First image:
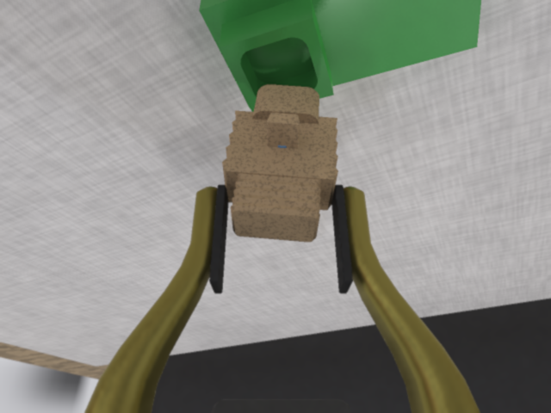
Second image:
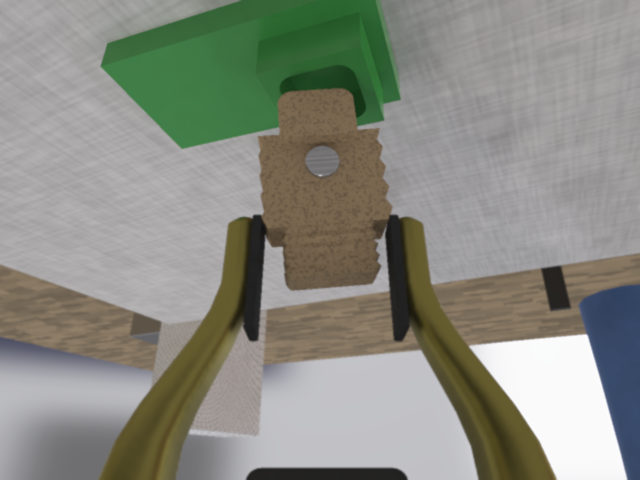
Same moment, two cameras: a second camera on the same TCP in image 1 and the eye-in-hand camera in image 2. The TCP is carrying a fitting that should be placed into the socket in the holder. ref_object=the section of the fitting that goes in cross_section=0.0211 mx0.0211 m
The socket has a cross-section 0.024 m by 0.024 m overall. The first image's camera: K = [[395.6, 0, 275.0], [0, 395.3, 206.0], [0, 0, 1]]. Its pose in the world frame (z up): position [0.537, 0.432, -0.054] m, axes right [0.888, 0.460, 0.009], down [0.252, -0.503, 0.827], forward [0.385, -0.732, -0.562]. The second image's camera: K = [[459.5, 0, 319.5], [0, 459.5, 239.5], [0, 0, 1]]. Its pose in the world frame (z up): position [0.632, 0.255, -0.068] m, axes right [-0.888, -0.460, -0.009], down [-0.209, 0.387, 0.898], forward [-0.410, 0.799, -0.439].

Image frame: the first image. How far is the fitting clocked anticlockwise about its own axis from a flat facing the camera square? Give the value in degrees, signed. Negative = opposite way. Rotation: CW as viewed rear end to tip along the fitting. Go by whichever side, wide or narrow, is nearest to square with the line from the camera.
2.9
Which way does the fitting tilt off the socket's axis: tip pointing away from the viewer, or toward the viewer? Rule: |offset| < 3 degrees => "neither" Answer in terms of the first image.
away
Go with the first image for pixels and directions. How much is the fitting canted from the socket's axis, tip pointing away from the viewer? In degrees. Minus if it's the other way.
5.2
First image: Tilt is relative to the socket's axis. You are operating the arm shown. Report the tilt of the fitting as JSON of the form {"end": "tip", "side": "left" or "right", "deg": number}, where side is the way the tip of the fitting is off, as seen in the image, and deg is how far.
{"end": "tip", "side": "right", "deg": 5.5}
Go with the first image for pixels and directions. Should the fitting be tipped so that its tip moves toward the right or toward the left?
Its tip should move toward the left.
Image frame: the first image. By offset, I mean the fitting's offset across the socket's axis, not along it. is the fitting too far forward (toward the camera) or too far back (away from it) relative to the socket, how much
too far back, 7.0 mm
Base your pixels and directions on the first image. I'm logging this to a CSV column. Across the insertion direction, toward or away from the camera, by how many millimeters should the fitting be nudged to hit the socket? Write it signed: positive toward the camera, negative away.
7.0
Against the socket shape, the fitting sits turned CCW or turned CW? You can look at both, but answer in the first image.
CW
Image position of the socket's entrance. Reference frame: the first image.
[279, 72]
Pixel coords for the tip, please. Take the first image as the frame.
[287, 110]
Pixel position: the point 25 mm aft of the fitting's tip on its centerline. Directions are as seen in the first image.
[281, 159]
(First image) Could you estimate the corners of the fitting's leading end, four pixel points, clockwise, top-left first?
[259, 83], [319, 87], [313, 134], [259, 130]
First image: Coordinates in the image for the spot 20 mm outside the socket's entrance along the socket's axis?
[280, 111]
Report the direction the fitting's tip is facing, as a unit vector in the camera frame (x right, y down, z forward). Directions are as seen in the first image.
[0.09, -0.77, 0.63]
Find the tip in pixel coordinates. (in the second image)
[315, 112]
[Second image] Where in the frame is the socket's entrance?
[323, 98]
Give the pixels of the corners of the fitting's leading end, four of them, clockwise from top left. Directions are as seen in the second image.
[278, 92], [352, 87], [346, 130], [282, 134]
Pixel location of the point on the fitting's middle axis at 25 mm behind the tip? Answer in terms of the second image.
[322, 188]
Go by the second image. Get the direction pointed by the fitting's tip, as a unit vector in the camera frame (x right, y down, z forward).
[-0.09, -0.93, 0.36]
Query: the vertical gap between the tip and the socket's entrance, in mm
11.8
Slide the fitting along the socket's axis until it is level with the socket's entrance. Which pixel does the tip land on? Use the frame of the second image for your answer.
[315, 82]
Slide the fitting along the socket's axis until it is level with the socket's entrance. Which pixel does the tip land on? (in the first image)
[286, 88]
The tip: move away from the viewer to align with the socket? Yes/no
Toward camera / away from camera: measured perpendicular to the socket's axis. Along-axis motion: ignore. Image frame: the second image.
yes
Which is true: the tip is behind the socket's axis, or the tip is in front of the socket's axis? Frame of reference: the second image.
in front
